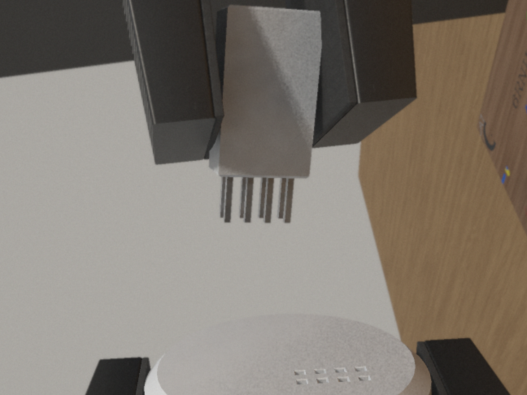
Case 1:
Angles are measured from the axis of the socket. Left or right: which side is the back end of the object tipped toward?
Right
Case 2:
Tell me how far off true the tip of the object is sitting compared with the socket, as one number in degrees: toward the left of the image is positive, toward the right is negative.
8°
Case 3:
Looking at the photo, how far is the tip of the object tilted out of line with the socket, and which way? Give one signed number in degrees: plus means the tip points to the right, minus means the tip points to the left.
-8°
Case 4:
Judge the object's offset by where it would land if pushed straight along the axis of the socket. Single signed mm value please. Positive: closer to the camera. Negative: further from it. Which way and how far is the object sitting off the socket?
-4
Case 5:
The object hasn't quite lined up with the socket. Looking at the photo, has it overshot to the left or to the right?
It has overshot to the left.
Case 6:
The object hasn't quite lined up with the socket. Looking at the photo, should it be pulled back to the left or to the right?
It should be pulled back to the right.
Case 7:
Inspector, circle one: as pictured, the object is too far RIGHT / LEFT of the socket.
Left
